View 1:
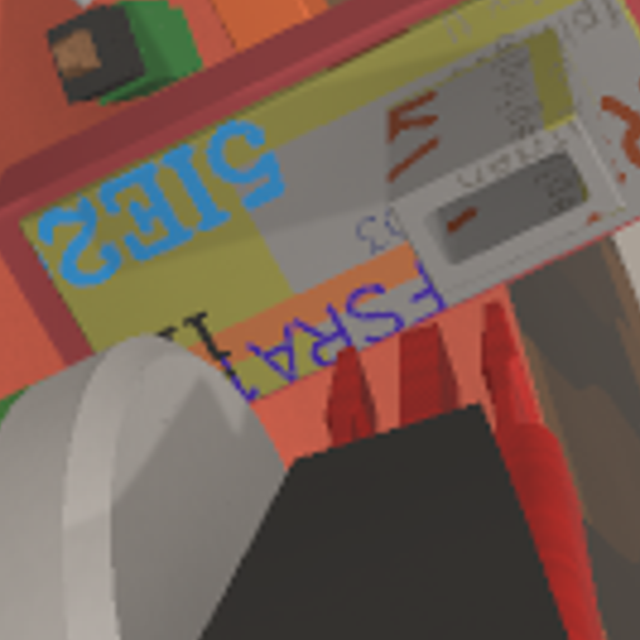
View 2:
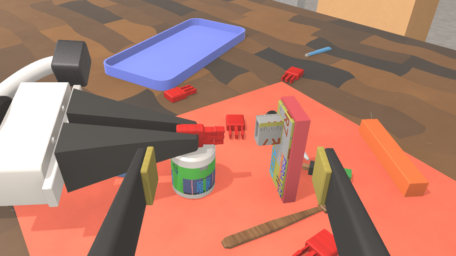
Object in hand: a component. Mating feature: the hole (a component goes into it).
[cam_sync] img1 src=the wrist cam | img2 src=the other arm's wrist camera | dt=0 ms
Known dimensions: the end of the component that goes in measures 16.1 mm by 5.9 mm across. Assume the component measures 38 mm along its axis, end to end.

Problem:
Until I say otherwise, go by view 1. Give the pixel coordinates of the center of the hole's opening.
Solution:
(507, 207)
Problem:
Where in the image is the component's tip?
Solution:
(429, 356)
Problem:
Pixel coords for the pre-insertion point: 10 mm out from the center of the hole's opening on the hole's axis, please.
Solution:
(515, 270)
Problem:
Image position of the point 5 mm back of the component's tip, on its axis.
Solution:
(430, 396)
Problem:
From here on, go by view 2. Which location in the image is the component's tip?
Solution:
(223, 135)
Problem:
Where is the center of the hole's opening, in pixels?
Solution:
(256, 130)
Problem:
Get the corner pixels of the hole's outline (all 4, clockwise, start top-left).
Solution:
(256, 119), (258, 124), (257, 141), (254, 136)
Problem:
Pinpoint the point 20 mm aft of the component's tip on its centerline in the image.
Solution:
(199, 135)
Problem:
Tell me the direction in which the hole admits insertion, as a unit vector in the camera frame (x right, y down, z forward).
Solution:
[0.98, -0.08, 0.18]
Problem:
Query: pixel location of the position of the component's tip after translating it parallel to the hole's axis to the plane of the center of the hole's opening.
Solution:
(254, 132)
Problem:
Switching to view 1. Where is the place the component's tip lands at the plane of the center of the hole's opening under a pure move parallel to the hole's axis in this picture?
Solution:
(423, 183)
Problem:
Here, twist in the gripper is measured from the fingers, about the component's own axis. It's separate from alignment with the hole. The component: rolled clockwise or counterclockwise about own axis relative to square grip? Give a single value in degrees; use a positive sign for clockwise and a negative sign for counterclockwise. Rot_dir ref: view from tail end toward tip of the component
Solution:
0
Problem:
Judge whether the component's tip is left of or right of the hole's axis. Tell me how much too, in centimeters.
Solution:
Left, 0.83 cm
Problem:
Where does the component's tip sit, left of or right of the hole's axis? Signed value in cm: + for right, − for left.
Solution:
-0.83
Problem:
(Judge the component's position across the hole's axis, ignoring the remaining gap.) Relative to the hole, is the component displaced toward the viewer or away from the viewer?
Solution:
Toward the viewer
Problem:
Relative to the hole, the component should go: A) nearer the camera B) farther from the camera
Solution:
B
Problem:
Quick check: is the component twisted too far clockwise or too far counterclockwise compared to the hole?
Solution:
clockwise
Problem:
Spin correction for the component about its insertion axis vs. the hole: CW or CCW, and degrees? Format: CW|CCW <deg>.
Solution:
CCW 9
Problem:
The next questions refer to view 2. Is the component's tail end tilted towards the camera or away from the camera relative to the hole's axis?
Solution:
Away
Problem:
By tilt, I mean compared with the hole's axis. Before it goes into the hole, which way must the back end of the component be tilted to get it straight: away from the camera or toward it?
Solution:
The back end must be tilted 2° toward the camera.
